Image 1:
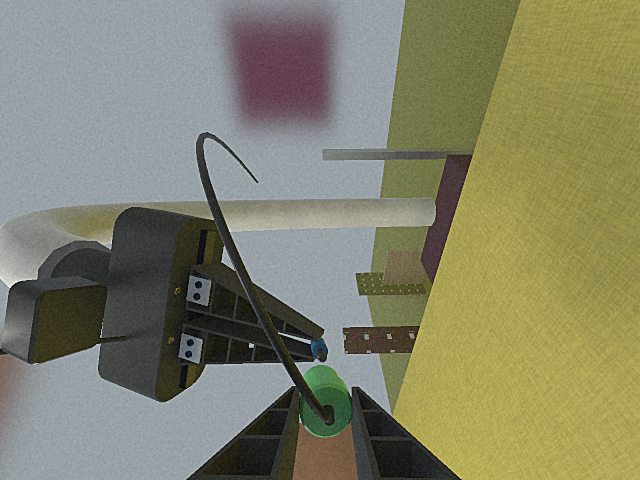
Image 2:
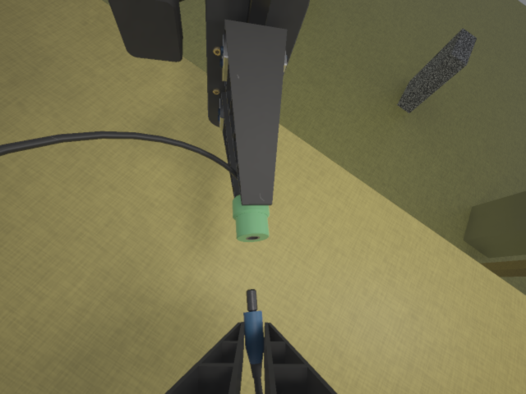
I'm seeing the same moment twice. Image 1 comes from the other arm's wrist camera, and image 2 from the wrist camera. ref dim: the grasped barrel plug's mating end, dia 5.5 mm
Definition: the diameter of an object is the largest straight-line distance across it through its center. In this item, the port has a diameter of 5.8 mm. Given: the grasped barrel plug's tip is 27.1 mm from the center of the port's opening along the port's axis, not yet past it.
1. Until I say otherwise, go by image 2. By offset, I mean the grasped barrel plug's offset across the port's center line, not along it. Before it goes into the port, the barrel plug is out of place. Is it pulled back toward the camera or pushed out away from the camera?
Pushed out

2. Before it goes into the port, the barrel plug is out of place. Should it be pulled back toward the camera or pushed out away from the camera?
Pulled back
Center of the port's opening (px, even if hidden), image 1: (320, 384)
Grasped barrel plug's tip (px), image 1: (322, 358)
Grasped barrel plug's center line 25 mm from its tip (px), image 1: (317, 344)
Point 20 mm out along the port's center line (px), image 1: (316, 367)
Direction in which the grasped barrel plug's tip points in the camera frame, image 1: [0.12, 0.00, -0.99]
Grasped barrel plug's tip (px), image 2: (251, 289)
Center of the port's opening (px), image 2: (252, 238)
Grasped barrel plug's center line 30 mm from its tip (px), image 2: (255, 353)
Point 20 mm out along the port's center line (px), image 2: (255, 274)
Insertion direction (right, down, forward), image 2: [-0.09, -0.92, 0.38]
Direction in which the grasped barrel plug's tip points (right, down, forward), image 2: [-0.09, -0.92, 0.38]
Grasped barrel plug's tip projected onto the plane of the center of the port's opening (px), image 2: (247, 240)
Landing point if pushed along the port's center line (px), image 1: (329, 378)

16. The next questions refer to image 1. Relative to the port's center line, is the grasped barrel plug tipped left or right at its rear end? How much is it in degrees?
0 degrees

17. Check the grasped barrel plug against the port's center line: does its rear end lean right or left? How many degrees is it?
0 degrees
